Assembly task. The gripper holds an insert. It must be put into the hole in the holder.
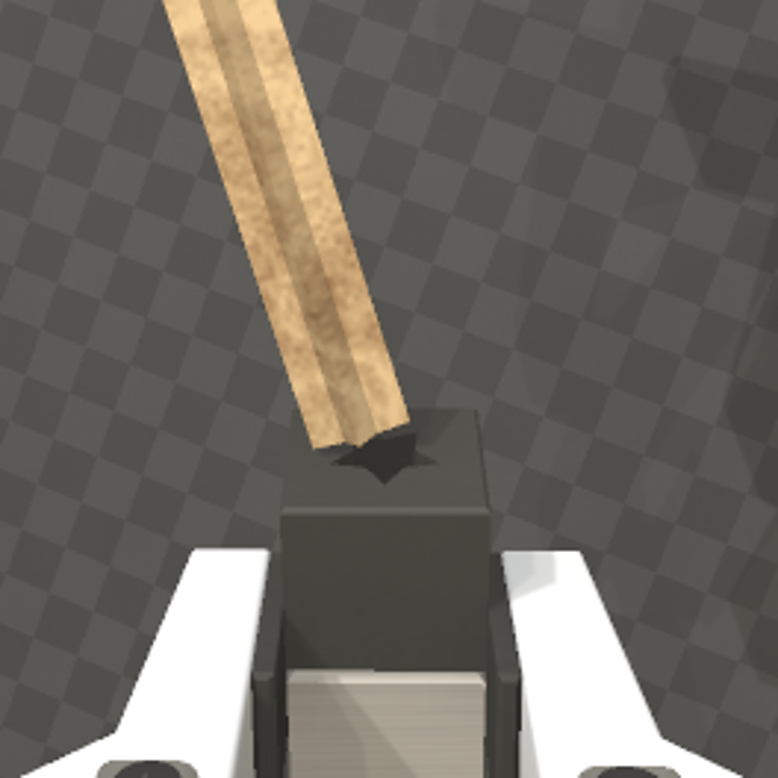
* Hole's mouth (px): (384, 454)
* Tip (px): (362, 430)
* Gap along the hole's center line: 1.8 mm
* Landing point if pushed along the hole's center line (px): (362, 448)
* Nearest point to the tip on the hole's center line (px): (384, 437)

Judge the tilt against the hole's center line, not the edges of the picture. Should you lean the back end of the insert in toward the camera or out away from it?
toward

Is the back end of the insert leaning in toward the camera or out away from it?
away

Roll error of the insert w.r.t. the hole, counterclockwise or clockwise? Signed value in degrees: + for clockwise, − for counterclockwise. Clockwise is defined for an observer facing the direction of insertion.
0

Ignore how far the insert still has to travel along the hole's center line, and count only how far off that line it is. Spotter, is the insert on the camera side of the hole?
No

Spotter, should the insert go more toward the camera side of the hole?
Yes

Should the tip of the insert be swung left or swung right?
It should be swung left.
